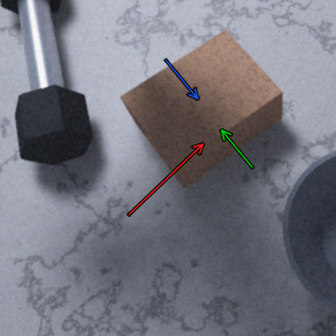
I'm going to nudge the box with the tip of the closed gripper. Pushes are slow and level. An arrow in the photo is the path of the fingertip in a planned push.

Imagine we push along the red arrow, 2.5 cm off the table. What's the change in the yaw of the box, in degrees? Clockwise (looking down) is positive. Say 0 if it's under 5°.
-14
